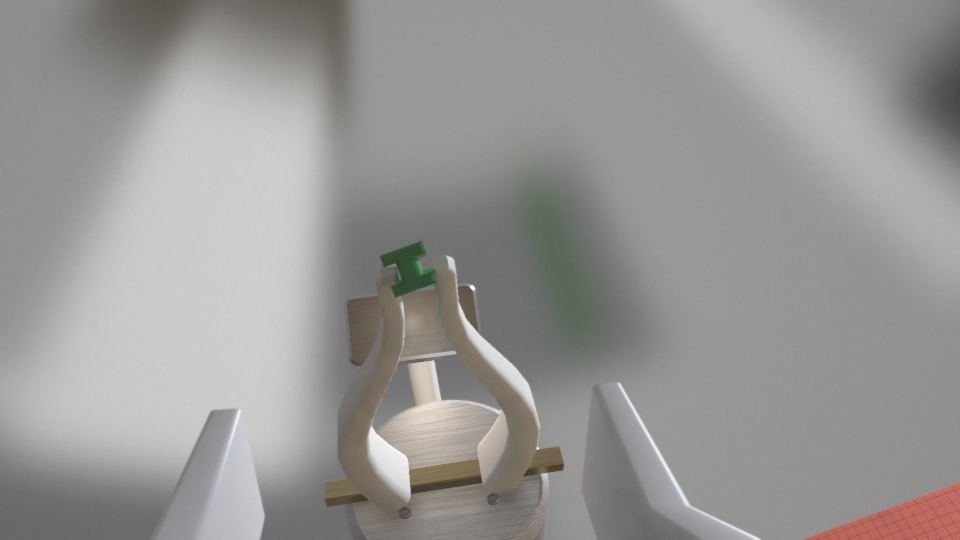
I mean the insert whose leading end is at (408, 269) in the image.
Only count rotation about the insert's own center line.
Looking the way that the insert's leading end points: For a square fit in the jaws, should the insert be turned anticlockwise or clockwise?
anticlockwise
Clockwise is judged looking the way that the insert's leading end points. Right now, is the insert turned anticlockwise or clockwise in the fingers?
clockwise
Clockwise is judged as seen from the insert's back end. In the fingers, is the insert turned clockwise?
yes
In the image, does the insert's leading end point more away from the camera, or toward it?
toward
